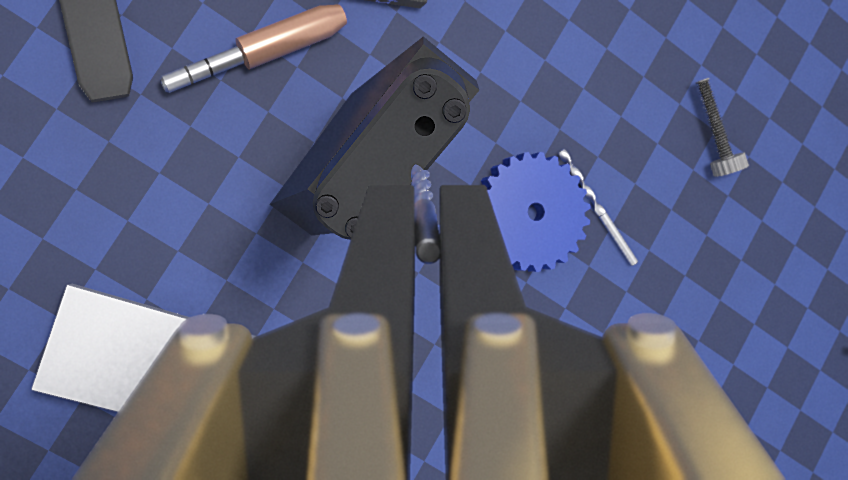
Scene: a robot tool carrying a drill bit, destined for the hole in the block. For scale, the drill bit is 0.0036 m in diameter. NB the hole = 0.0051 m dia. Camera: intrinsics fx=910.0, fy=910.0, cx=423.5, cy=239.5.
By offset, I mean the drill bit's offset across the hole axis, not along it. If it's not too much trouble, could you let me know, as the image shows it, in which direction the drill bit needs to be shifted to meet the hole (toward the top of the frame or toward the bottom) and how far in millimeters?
Toward the bottom of the frame, 2.7 mm

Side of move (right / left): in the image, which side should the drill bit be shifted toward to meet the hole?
Right

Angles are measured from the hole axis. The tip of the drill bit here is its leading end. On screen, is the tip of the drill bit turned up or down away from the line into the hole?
down
